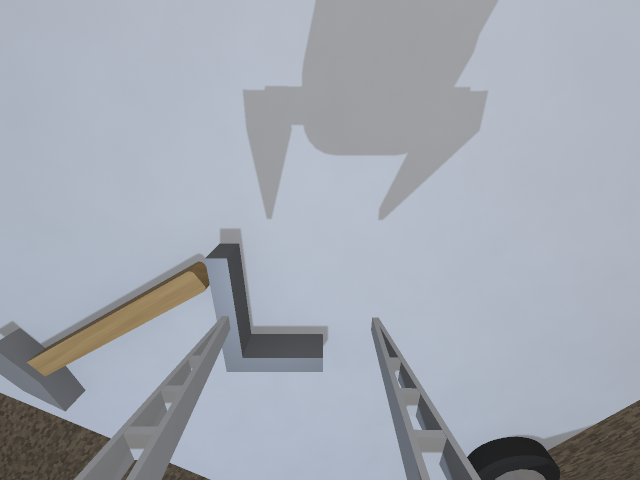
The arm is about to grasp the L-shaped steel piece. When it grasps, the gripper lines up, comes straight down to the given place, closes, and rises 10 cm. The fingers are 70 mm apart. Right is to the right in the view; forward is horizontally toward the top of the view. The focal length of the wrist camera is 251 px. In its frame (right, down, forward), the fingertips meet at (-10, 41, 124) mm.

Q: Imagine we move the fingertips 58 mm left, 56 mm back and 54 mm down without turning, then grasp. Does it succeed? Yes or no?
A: Yes
